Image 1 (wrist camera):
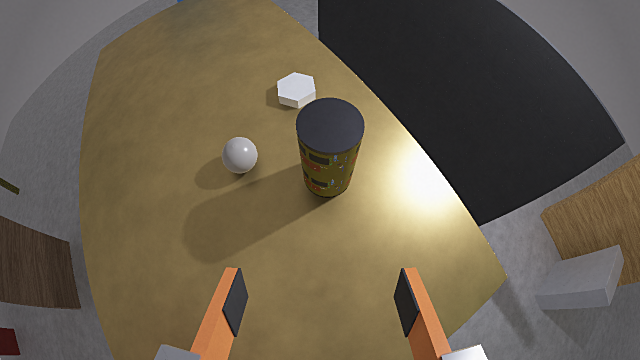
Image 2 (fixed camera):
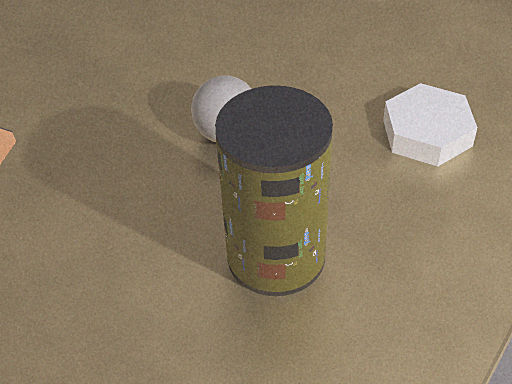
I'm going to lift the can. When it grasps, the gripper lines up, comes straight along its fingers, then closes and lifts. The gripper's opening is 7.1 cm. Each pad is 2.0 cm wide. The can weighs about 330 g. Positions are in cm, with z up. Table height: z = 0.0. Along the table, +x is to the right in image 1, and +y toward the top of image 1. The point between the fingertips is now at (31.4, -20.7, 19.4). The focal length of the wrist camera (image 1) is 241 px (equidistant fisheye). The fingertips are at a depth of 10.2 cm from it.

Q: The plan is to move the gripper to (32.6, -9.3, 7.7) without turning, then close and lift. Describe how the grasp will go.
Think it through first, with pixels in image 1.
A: Open fingertips: (298, 170) and (364, 170)
Their height above the table: 7.7 cm
Way in: clear.
The fingers overlap it by 1.6 cm from their tips.
They meet a corner or a slope.
That's too steep for friction to hold.
Answer: It slips out as the fingers close.

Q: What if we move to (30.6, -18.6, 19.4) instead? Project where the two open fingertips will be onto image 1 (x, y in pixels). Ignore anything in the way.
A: (231, 238) and (377, 239)

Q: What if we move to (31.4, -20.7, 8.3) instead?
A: (281, 281) and (360, 281)

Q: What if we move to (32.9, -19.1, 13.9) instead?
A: (291, 260) and (392, 258)

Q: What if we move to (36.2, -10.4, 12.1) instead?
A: (334, 160) and (411, 160)
